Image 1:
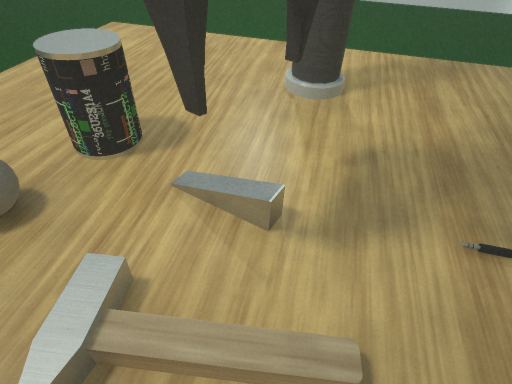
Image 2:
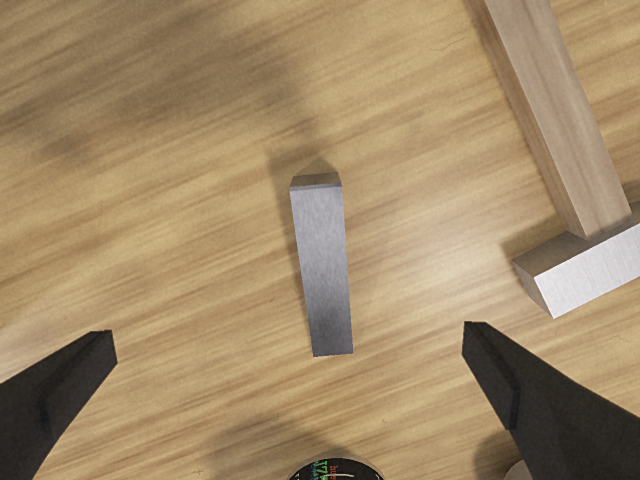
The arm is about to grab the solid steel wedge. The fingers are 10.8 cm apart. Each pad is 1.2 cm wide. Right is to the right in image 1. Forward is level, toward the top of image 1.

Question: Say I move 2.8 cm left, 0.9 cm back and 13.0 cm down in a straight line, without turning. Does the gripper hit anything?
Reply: Yes
